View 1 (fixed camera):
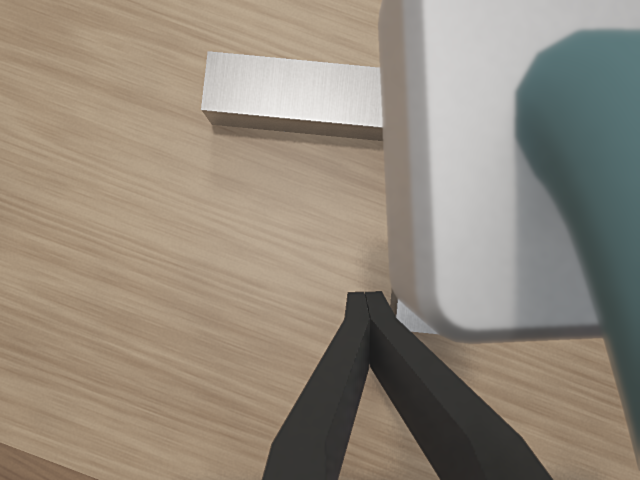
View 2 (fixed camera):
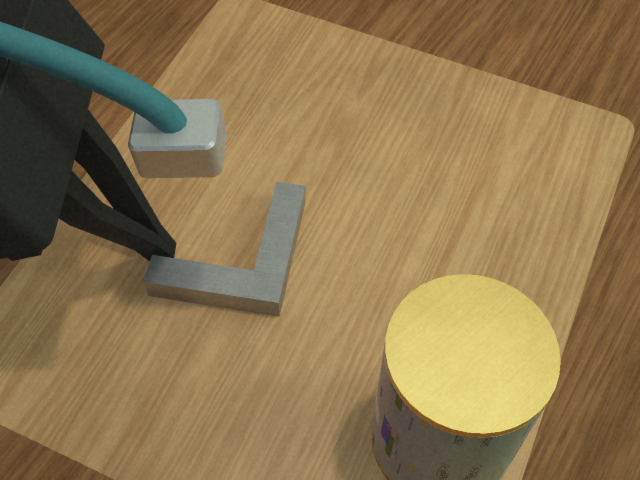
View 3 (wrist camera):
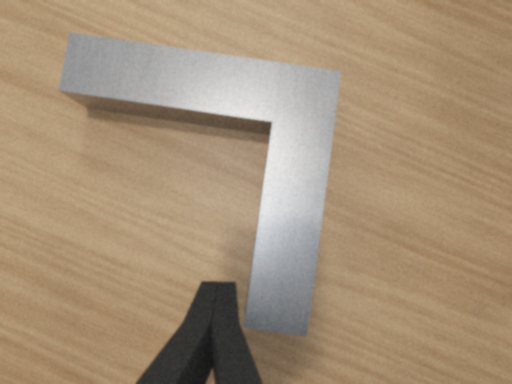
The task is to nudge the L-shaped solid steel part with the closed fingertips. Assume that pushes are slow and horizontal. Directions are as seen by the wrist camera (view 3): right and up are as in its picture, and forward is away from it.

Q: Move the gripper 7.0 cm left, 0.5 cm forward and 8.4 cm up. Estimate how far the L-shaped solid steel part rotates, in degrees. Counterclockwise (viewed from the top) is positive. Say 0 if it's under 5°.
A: 0
